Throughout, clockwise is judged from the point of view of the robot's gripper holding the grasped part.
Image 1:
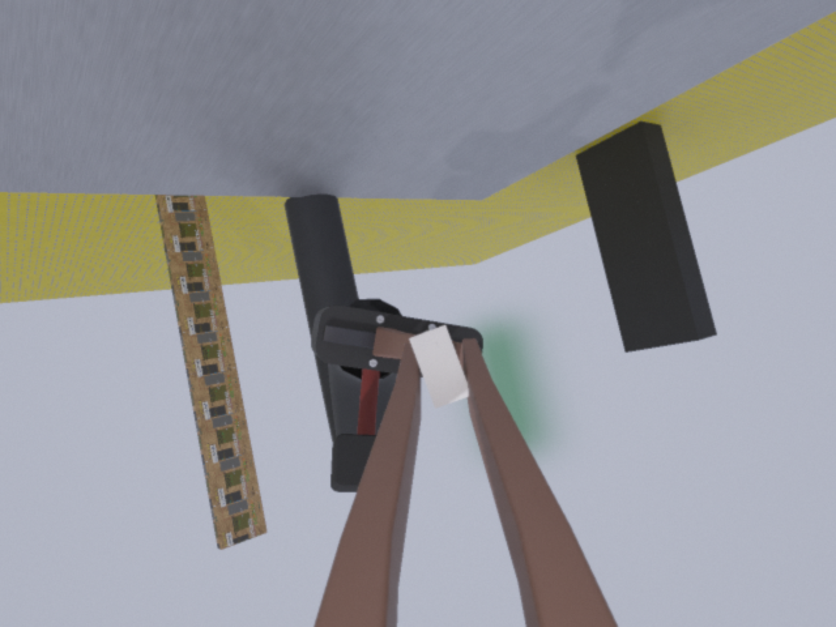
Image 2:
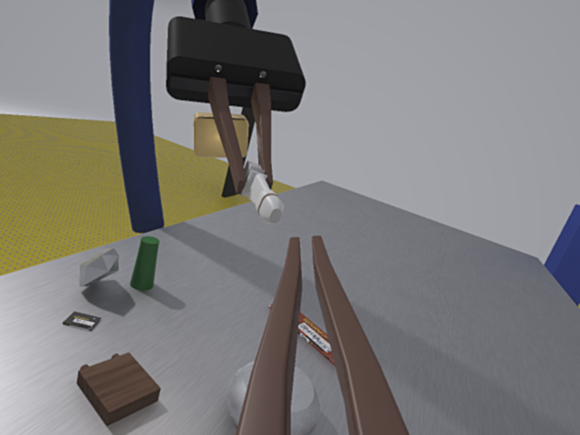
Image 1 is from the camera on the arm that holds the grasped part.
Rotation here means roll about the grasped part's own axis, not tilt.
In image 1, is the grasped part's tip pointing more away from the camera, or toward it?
Away
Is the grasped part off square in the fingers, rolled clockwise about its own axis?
No
